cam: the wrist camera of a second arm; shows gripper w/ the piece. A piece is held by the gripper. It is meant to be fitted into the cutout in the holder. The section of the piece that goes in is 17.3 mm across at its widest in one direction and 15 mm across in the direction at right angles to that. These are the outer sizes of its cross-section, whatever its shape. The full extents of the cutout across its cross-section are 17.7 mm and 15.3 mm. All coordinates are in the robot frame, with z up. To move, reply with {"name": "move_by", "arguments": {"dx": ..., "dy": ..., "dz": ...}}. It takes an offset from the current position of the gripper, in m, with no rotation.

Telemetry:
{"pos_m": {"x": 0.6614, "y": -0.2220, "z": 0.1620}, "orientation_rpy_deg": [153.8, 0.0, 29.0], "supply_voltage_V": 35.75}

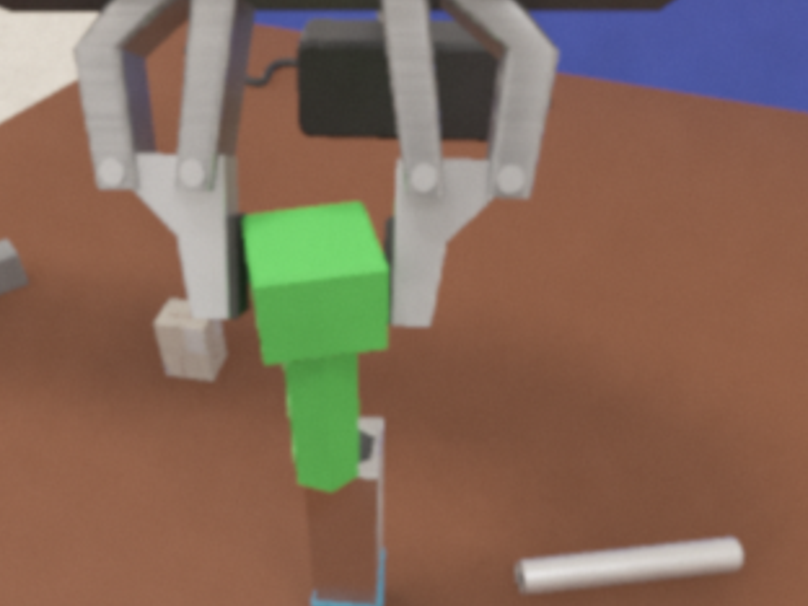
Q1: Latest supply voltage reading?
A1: 35.75 V
